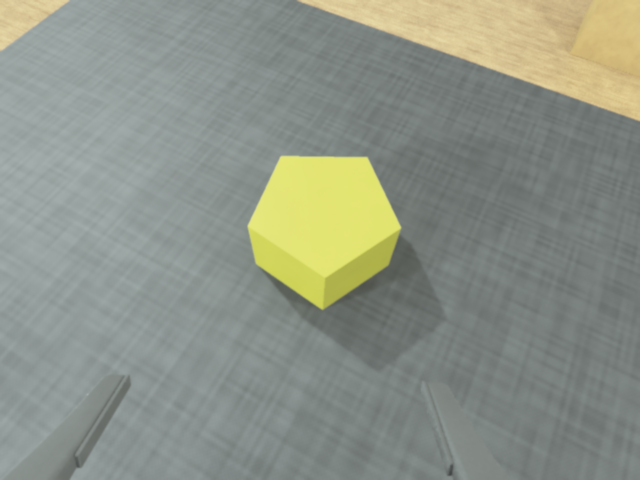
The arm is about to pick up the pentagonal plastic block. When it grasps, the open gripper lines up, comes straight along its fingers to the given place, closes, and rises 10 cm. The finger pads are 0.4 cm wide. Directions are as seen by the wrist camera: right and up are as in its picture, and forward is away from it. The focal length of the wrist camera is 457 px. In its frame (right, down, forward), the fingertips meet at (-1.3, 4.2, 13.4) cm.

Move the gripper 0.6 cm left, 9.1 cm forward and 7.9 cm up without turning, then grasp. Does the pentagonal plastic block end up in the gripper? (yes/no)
no

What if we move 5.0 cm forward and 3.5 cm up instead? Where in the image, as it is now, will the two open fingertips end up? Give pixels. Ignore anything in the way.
(181, 254) and (393, 260)

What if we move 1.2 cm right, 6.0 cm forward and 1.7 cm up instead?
(217, 296) and (417, 301)

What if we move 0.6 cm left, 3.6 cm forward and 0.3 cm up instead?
(153, 342) and (382, 348)

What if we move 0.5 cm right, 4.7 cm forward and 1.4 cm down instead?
(193, 378) and (408, 383)

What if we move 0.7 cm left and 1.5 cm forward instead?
(127, 365) and (388, 371)

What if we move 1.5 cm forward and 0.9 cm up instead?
(150, 336) and (410, 343)
